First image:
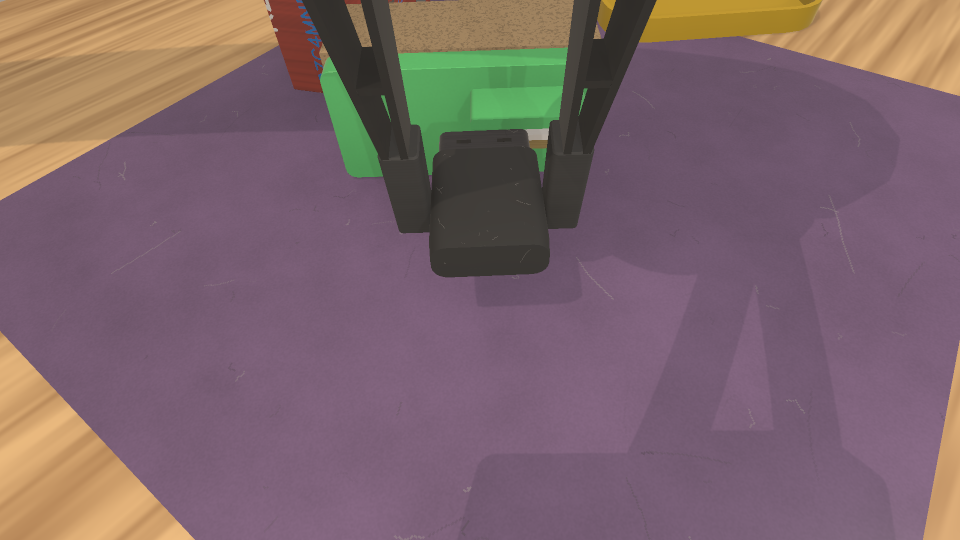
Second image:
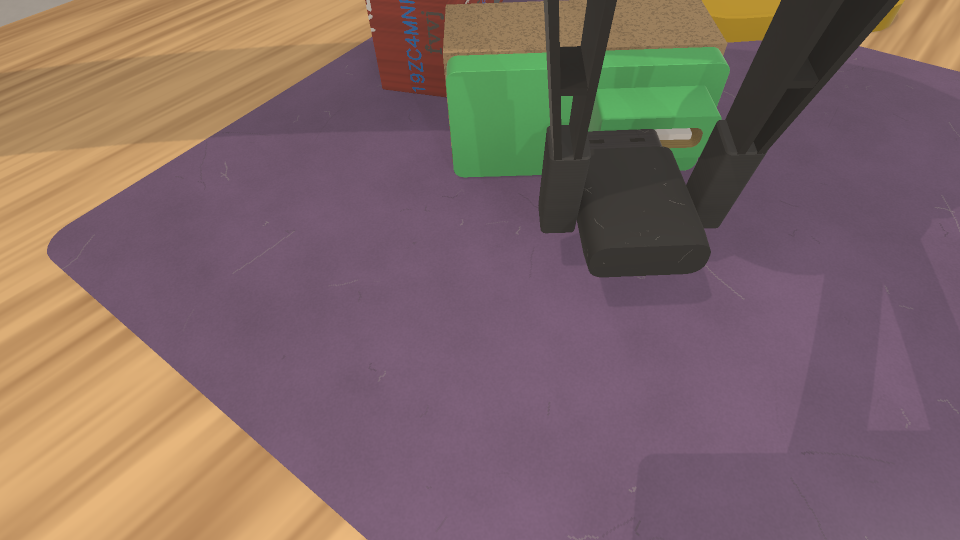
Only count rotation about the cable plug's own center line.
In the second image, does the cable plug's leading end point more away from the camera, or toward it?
Away
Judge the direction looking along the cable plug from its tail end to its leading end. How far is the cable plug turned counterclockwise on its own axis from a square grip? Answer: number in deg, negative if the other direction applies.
0
